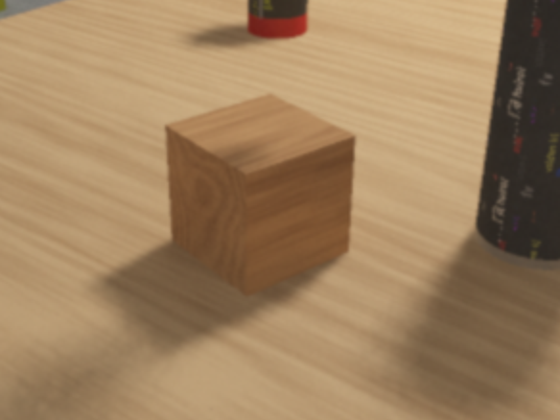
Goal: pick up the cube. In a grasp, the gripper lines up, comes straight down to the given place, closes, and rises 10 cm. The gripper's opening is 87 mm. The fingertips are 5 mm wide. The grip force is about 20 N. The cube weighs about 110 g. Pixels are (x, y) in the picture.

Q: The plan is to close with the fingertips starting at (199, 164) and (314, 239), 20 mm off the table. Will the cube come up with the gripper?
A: Yes.
